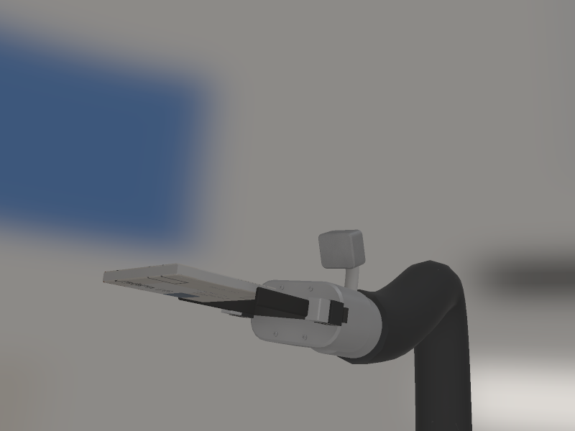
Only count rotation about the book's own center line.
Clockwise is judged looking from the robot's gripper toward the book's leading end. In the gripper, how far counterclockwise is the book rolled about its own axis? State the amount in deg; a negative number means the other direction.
-5
